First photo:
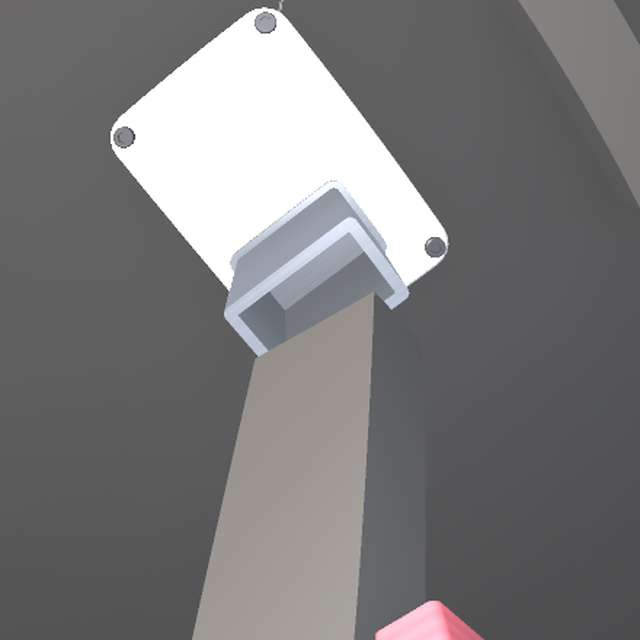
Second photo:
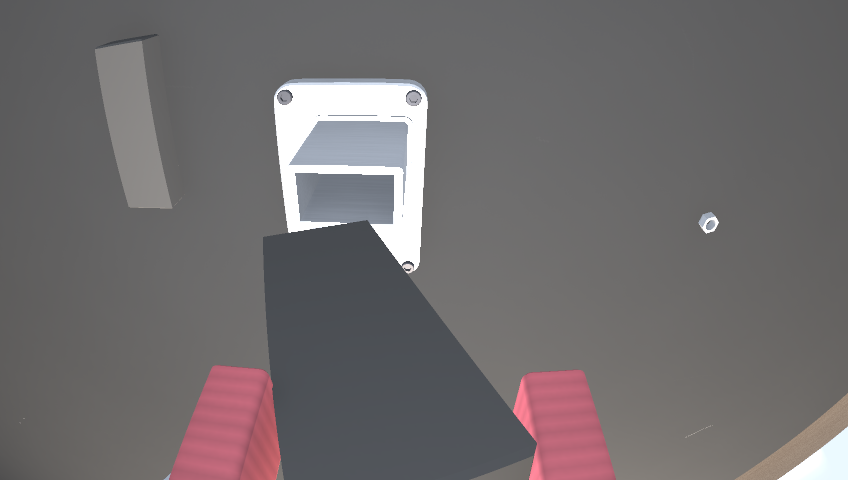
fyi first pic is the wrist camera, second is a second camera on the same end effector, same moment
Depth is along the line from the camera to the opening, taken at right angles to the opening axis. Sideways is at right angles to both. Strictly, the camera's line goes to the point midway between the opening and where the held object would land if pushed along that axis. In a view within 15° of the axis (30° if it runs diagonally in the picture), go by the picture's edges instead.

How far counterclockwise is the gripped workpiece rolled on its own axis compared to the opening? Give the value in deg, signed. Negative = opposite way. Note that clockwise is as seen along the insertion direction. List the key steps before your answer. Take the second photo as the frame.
Across its tip, its midline runs from [270, 260] to [365, 243]
Matched to the opening, that would run from [270, 258] to [365, 246]
So it's rolled about 3° counterclockwise
Final answer: 3
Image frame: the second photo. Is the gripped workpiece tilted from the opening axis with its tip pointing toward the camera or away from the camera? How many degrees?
18 degrees away
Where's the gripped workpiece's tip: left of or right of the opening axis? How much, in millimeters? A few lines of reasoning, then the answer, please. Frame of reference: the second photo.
Tip at [318, 252], opening at [344, 199]
Gap along the axis ≈ 29.3 mm
Pushed straight in, it lands at [336, 199]
Its miss has a component of 7.6 px left
Scale that way ≈ 3.11 px/mm
Offset = 7.6 / 3.11 = 2.4 mm
Final answer: 2.4 mm left
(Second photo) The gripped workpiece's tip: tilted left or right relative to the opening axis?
left
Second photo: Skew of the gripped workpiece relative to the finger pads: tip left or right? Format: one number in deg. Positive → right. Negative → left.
-20
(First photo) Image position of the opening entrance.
[316, 303]
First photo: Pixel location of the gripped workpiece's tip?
[336, 347]
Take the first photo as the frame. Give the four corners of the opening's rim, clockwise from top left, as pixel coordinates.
[237, 315], [349, 231], [395, 292], [286, 371]
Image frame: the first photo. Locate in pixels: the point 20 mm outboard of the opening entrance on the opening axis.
[322, 336]
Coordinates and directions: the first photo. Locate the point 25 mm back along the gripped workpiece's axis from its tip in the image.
[324, 459]
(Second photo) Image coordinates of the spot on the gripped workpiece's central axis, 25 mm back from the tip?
[333, 296]
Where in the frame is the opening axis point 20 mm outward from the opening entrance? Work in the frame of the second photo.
[334, 233]
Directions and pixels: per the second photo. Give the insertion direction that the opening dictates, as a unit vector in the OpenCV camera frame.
[0.00, -0.55, 0.83]
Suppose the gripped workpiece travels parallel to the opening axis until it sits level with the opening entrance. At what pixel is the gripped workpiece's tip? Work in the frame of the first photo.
[325, 296]
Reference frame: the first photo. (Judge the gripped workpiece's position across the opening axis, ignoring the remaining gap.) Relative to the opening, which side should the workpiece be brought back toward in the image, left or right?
Left
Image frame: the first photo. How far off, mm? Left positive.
-2.3 mm
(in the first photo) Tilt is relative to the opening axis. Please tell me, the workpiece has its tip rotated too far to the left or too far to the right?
Too far to the right.
